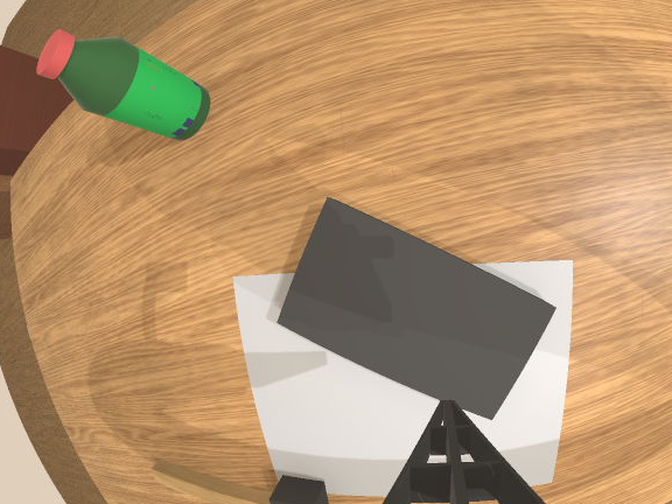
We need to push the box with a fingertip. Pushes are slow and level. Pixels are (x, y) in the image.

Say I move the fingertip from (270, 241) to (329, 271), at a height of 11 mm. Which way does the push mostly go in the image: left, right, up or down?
right

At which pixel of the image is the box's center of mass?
(414, 313)

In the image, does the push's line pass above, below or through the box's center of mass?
Through it

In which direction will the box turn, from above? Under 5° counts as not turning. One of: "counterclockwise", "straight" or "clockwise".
straight
